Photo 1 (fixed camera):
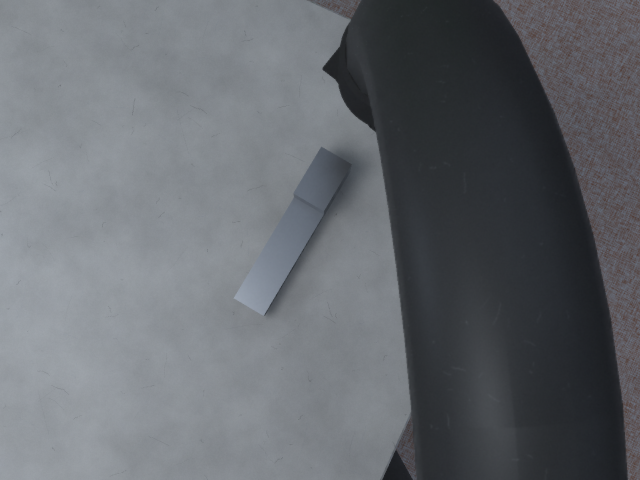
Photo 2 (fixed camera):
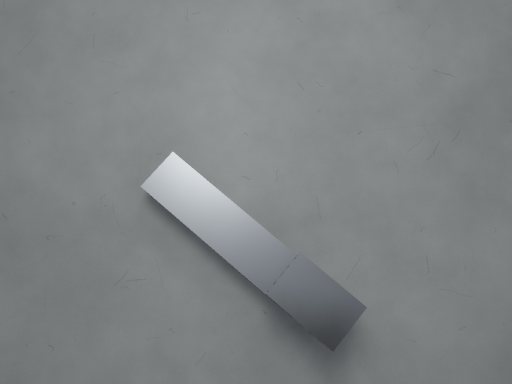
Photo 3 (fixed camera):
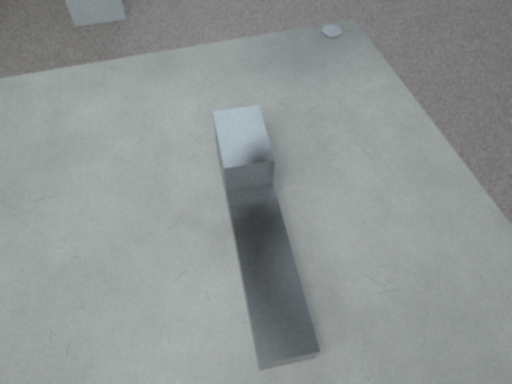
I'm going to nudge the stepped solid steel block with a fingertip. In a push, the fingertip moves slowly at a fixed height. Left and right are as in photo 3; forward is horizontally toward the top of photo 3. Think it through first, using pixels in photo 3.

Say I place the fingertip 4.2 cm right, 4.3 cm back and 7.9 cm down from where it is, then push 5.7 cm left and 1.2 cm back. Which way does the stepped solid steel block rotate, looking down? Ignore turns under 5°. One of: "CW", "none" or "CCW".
Center of mass: (253, 205)
Path: (326, 140) to (237, 153)
Looking along the push, its line passes 3.0 cm right of the center of mass.
Pushing on the right turns it counterclockwise.
Answer: CCW
